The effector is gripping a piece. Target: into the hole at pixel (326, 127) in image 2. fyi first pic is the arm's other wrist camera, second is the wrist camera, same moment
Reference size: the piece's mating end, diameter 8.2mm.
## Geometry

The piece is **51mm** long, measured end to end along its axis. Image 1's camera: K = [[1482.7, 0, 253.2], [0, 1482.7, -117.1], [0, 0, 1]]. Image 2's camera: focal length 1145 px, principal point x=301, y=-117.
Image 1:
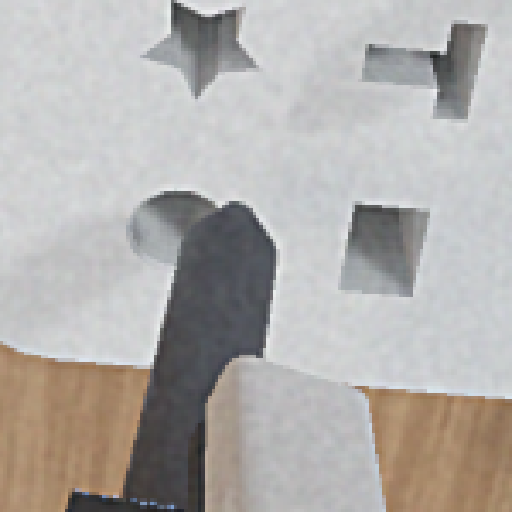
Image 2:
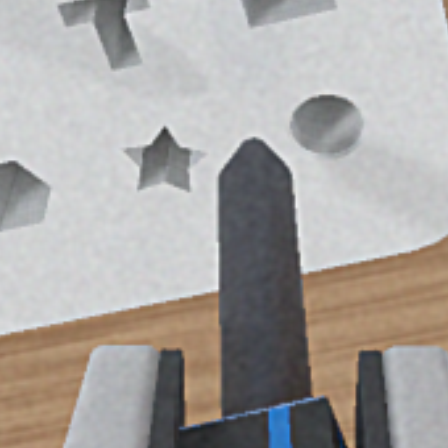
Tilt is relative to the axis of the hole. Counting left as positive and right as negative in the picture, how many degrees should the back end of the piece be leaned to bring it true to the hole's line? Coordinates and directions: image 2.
4°

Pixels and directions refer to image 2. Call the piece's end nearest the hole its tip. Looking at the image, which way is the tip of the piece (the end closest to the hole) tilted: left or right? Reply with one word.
left

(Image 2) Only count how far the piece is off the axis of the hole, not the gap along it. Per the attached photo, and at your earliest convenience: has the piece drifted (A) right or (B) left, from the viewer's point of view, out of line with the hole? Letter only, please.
B

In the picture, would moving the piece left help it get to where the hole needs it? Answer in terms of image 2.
No

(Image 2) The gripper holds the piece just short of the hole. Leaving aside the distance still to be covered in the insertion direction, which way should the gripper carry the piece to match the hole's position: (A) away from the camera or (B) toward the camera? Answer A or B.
A

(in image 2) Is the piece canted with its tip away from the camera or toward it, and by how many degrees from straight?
Tip toward the camera, 6°
